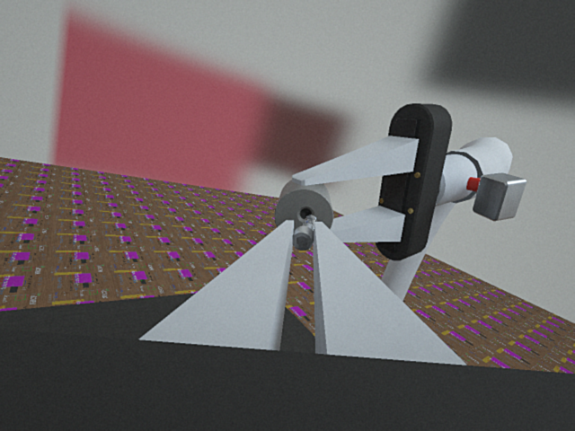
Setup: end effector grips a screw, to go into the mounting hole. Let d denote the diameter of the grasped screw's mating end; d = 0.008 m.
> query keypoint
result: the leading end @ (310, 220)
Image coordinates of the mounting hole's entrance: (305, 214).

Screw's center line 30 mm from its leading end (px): (302, 239)
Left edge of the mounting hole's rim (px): (299, 214)
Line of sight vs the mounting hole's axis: 21°
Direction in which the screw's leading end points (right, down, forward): [0.23, -0.34, 0.91]
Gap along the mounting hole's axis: 10.7 mm
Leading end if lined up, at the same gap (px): (305, 220)
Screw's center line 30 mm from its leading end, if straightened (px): (311, 240)
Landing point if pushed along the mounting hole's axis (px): (310, 214)
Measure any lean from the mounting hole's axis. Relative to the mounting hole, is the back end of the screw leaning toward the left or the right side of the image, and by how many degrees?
Toward the left side, 9 degrees
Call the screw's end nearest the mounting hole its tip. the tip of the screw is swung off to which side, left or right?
right
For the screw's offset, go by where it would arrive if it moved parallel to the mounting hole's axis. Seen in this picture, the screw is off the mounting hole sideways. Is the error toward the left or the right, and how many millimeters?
Toward the right, 3.5 mm
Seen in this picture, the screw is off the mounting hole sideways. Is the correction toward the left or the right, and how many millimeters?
Toward the left, 3.5 mm
